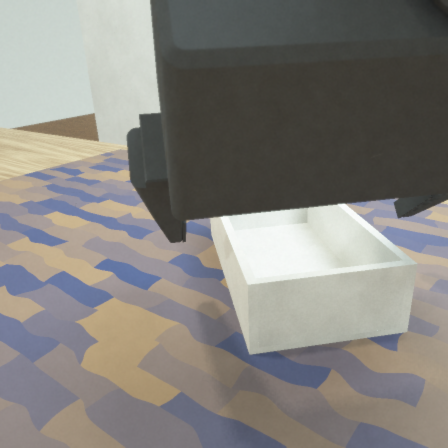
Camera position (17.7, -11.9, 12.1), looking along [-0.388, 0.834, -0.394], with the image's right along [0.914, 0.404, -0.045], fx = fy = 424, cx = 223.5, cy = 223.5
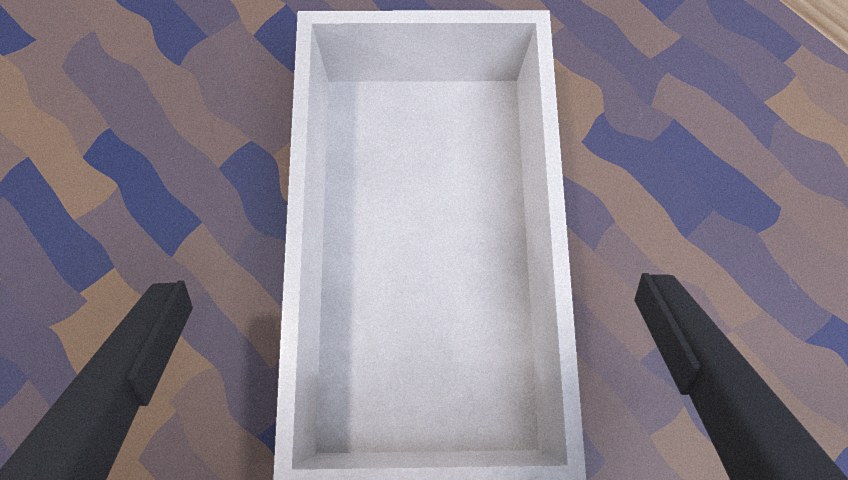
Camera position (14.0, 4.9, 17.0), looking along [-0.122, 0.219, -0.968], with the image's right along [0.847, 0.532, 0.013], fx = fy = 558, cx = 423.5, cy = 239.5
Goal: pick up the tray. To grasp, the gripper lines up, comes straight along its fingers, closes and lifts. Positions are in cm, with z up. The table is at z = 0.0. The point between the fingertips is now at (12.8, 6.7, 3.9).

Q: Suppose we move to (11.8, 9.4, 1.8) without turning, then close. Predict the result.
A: It's held firmly, and lifts cleanly.

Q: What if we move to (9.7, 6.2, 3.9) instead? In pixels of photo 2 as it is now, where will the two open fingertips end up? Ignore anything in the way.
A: (73, 245) and (514, 238)

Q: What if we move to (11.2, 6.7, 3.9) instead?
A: (136, 258) and (579, 251)

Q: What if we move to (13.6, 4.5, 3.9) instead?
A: (157, 396) and (626, 386)

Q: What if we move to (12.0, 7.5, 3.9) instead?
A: (183, 251) and (623, 244)
